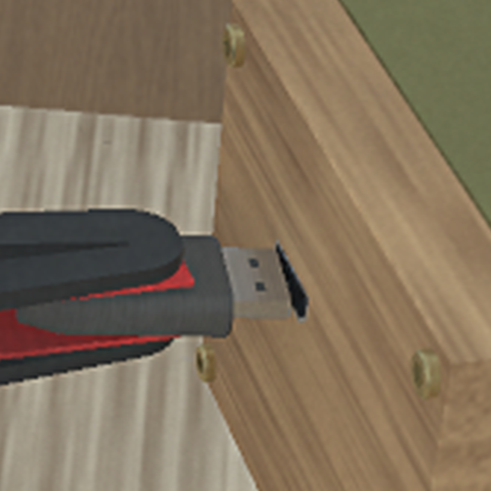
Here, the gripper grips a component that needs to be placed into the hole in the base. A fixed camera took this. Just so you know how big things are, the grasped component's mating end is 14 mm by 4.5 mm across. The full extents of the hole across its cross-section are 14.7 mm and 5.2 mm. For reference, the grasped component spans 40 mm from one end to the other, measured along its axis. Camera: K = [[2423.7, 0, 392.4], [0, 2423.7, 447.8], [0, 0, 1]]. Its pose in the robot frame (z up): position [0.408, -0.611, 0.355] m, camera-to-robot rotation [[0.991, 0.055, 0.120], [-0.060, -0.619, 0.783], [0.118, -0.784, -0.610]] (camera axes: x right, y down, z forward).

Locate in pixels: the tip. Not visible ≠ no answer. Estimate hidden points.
(283, 287)
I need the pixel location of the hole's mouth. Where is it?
(290, 285)
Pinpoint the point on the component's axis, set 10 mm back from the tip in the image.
(216, 285)
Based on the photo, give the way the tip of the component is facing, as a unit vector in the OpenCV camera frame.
[0.97, 0.01, 0.26]
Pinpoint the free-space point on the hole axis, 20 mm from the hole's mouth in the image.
(160, 298)
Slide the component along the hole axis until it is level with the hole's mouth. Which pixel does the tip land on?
(290, 286)
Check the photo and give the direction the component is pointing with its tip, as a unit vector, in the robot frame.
[0.99, 0.14, -0.05]
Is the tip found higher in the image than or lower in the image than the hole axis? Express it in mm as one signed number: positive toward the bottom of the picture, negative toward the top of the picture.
0.3
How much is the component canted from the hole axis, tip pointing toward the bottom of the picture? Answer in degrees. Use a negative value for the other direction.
7
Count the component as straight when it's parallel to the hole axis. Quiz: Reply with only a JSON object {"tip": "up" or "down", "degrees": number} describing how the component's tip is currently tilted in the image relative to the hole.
{"tip": "down", "degrees": 7}
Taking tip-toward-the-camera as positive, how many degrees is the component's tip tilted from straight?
5 degrees
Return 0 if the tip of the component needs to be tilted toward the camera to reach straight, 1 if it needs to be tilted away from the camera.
1
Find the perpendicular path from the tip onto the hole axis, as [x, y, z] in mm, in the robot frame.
[0.0, 0.1, 0.3]
